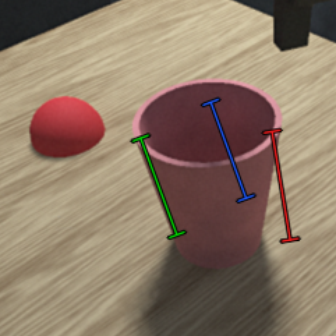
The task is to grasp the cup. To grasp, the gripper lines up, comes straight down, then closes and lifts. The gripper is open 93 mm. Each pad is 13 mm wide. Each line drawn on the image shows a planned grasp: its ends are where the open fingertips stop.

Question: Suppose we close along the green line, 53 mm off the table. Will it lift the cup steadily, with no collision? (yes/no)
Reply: no
